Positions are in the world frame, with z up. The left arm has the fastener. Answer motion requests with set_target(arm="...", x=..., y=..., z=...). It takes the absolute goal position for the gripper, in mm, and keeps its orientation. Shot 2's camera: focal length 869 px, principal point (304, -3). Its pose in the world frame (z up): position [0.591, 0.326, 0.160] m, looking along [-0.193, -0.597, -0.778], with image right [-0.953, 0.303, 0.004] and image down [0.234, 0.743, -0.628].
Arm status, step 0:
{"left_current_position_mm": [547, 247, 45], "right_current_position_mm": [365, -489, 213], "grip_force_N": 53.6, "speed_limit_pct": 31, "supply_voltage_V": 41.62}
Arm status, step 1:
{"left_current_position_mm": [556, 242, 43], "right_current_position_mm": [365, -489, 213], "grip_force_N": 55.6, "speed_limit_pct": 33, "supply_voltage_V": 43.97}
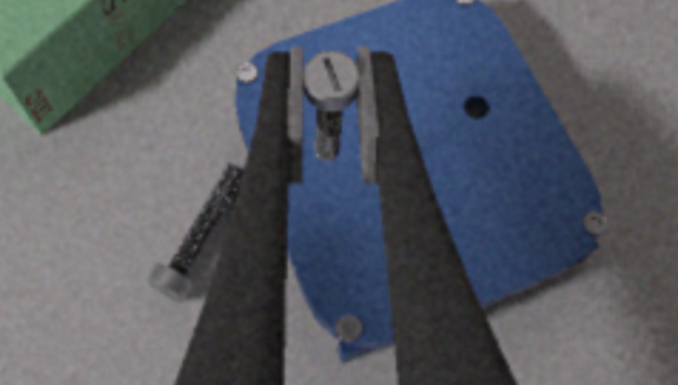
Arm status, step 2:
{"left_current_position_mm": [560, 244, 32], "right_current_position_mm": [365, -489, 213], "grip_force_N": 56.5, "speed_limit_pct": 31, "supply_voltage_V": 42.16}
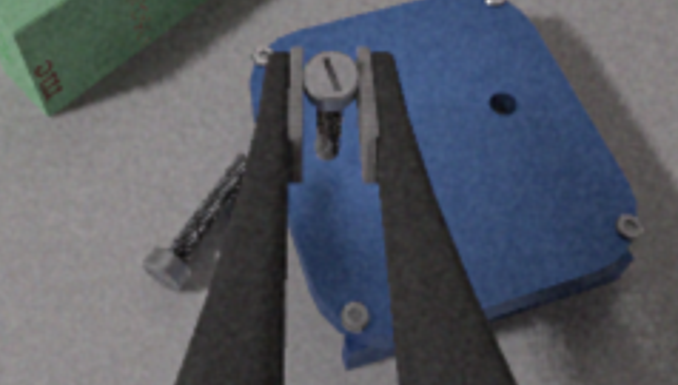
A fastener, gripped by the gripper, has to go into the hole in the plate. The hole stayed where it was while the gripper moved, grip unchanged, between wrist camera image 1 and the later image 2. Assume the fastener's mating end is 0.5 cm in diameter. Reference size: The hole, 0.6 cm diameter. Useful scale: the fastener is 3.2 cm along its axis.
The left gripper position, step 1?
[556, 242, 43]

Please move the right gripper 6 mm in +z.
set_target(arm="right", x=365, y=-489, z=219)
